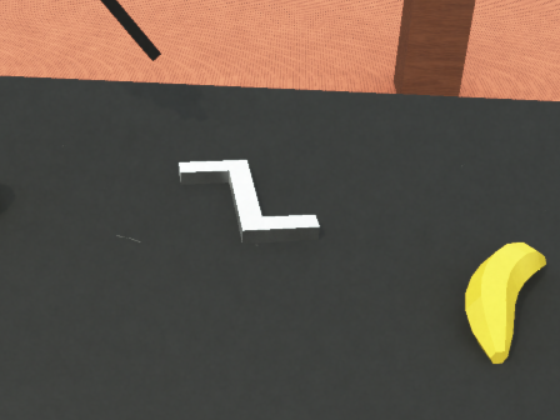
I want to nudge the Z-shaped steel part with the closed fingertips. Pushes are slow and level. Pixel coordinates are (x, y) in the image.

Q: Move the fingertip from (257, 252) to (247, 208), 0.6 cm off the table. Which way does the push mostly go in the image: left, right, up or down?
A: up

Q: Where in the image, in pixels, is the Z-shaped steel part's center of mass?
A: (244, 198)

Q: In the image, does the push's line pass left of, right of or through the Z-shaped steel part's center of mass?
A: Through it

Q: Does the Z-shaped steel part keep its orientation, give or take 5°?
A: Yes.
